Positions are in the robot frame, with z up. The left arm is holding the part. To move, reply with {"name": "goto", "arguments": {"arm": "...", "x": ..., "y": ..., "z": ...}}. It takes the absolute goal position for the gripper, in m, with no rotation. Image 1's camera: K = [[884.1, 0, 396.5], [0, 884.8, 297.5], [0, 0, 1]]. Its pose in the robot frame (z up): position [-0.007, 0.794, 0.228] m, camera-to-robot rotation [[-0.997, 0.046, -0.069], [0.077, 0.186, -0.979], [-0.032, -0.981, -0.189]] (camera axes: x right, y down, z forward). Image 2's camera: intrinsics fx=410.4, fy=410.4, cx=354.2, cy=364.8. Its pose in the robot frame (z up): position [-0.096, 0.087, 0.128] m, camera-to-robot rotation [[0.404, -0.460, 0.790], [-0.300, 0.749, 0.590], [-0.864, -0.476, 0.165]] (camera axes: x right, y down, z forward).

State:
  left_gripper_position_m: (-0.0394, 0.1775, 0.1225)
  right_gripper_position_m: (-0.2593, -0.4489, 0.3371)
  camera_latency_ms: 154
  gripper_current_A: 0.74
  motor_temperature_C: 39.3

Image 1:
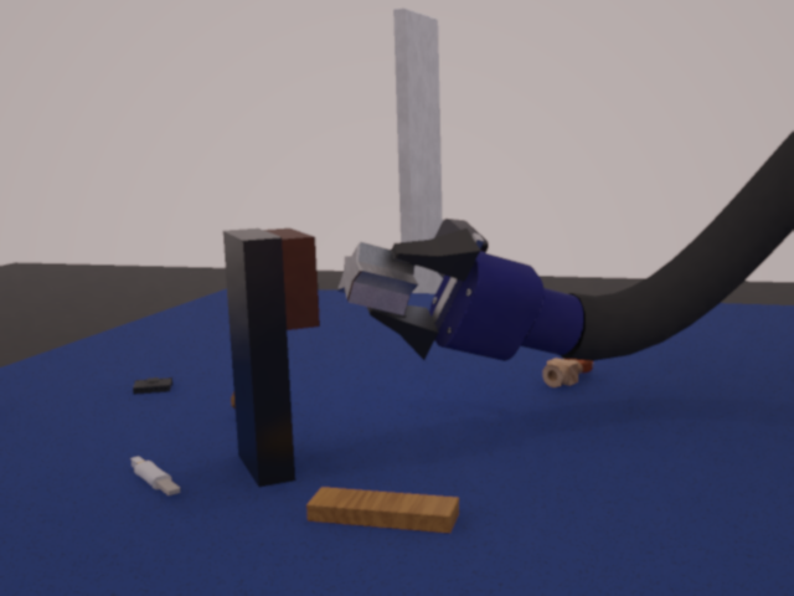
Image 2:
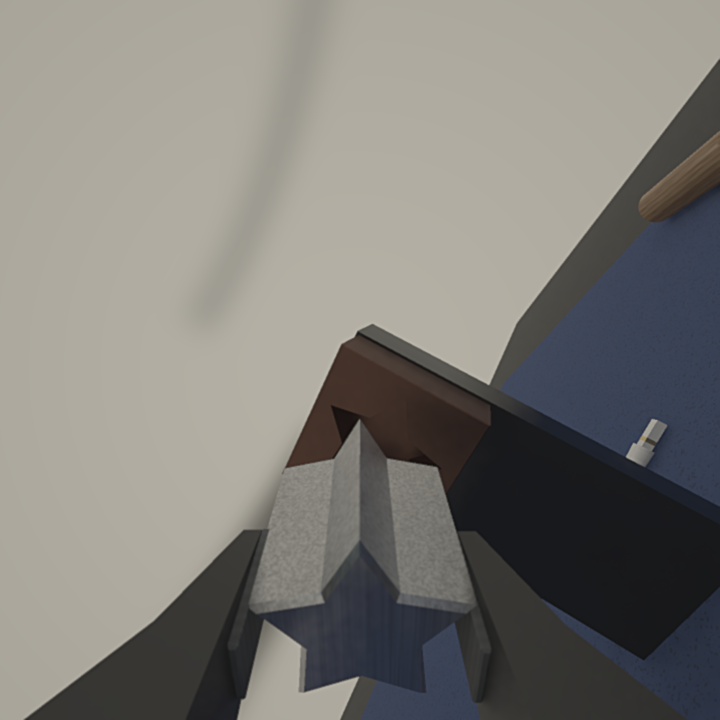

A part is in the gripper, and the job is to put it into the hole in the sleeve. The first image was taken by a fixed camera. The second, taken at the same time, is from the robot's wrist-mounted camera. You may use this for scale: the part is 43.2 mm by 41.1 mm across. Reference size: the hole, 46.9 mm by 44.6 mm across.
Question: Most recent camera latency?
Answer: 154 ms
